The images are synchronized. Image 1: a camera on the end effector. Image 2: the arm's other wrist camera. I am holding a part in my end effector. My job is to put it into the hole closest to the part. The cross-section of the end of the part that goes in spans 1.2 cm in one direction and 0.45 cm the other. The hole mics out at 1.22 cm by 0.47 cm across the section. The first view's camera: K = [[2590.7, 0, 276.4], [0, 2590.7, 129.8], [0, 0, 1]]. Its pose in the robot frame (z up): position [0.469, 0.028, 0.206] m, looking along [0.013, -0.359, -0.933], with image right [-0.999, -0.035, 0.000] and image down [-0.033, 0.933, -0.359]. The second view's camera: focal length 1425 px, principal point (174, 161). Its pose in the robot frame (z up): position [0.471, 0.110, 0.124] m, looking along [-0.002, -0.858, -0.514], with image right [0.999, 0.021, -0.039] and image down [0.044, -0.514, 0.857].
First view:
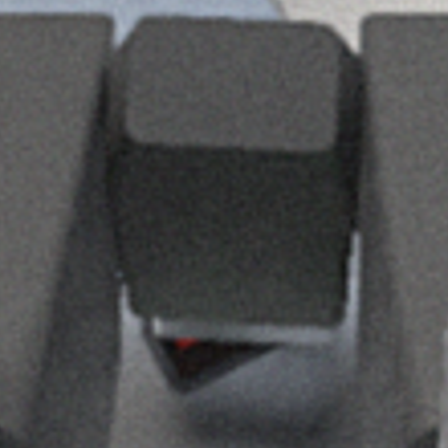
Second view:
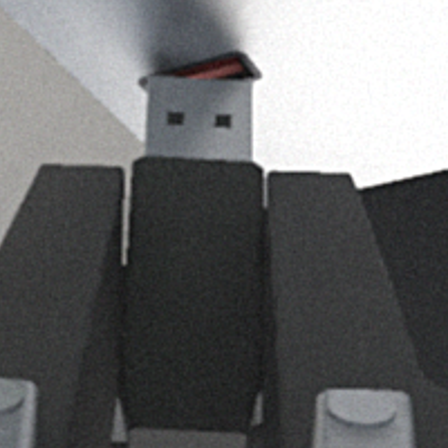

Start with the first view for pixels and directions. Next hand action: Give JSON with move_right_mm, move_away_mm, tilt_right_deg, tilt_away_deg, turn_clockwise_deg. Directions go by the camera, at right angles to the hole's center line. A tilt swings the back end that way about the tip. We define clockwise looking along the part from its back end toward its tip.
{"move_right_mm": 0.0, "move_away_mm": 0.0, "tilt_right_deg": 0, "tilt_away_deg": 0, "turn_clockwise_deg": -31}
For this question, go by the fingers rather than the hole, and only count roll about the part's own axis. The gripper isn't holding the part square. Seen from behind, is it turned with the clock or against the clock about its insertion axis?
It's turned with the clock.
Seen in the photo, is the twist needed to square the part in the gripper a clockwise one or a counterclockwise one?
It's a counterclockwise twist.
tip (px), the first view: (242, 310)
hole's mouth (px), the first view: (243, 315)
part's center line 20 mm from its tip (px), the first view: (239, 216)
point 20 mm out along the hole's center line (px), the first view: (239, 222)
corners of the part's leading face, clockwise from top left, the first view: (159, 275), (330, 283), (327, 345), (154, 336)
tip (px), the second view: (199, 88)
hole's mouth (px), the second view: (200, 78)
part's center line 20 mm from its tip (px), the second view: (194, 243)
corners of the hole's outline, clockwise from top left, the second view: (143, 81), (238, 54), (257, 76), (163, 101)
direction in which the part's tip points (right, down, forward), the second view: [0.04, -0.86, 0.51]
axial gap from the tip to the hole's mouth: 1 mm
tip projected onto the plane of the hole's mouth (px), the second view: (200, 78)
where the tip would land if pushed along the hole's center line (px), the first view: (243, 315)
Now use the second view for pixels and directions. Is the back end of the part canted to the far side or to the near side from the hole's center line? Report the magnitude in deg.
0°
